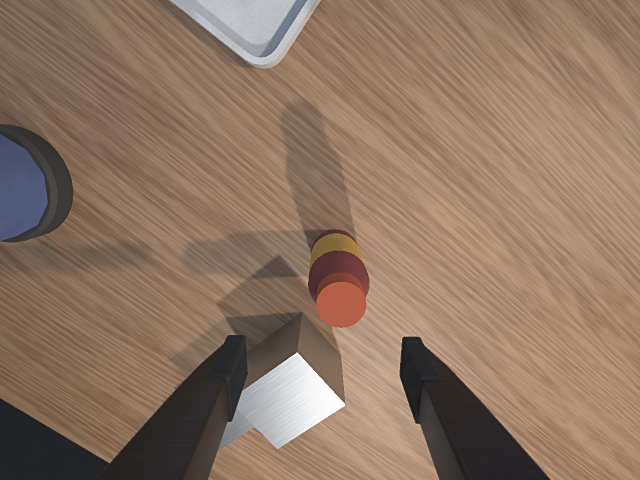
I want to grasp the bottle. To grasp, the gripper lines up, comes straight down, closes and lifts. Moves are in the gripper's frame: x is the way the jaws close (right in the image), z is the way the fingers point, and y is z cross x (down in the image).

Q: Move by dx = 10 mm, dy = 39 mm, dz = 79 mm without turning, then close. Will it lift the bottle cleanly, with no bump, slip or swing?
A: No.

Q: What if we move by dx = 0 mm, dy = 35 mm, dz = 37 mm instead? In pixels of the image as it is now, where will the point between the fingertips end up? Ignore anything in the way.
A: (322, 373)

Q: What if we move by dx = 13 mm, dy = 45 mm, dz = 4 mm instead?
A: (353, 441)

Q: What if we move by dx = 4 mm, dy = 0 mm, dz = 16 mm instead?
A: (333, 334)

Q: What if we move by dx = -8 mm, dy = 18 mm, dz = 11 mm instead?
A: (305, 376)
